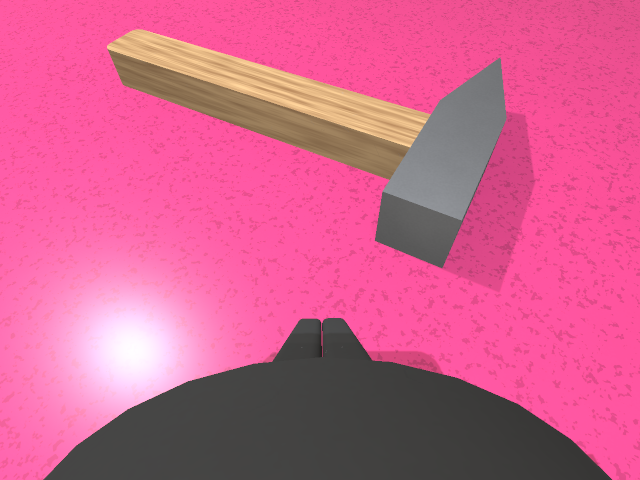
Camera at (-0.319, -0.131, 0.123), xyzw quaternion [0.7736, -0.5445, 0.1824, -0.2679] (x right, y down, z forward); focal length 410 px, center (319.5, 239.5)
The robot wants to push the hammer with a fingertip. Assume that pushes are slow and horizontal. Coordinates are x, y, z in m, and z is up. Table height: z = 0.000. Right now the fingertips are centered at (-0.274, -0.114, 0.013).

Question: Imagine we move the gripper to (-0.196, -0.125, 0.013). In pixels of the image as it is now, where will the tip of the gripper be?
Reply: (415, 175)

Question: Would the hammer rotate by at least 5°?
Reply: No.
